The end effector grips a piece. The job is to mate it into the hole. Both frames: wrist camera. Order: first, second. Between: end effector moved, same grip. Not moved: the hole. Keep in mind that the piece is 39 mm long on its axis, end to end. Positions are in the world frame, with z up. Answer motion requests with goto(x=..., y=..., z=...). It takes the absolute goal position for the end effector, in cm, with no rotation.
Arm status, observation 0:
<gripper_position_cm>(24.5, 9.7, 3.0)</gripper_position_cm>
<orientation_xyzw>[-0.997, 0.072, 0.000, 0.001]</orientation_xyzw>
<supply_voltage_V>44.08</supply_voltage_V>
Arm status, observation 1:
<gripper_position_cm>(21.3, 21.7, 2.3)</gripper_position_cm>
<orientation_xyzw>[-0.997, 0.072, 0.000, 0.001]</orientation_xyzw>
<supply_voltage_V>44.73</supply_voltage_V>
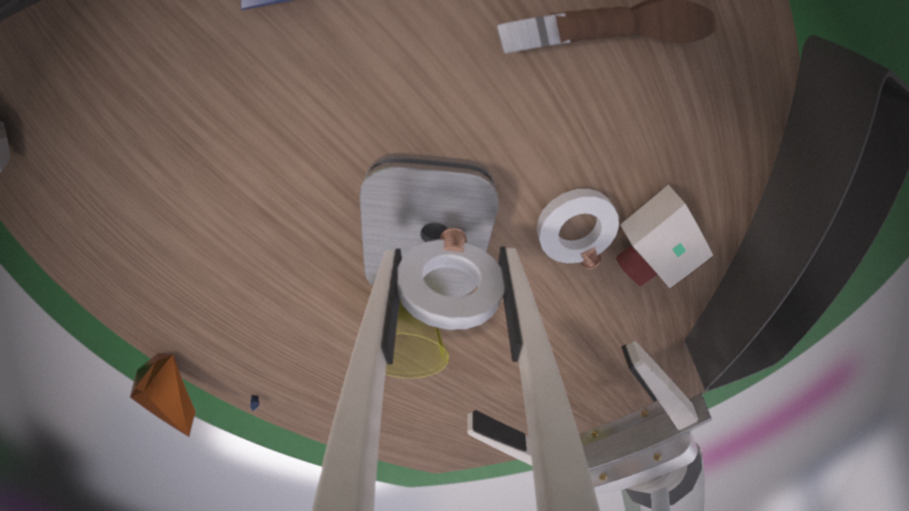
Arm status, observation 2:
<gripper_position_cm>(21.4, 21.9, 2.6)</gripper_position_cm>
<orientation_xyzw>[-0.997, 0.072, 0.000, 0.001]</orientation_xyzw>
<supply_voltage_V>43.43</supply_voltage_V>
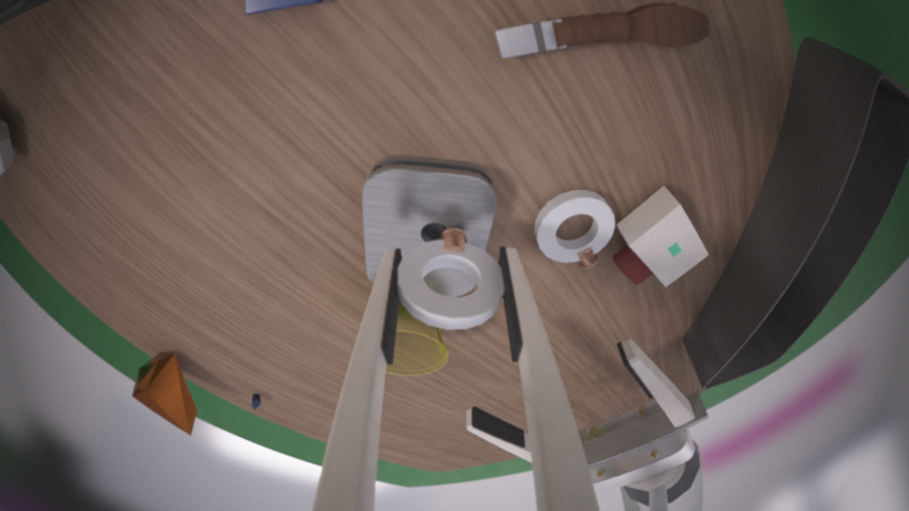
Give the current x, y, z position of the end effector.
(21.4, 21.9, 2.6)
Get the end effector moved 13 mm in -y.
goto(x=21.4, y=20.6, z=2.6)
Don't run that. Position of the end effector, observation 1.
(21.3, 21.7, 2.3)
